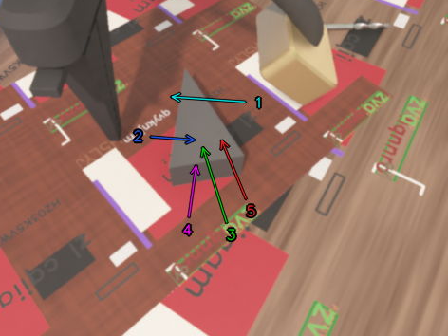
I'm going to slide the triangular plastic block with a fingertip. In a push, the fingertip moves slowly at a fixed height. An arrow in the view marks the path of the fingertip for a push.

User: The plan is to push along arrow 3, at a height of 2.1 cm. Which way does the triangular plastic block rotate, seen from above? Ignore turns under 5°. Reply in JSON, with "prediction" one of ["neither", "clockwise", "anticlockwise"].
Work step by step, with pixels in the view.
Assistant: The push goes from (226, 222) to (203, 147).
In the view, it goes mostly up.
The center of mass is at (199, 137). Projected to the push's height, it's at (198, 132).
The push's line passes through the center of mass.
Pushing up, through the center of mass, slides it with almost no turn.
Answer: {"prediction": "neither"}
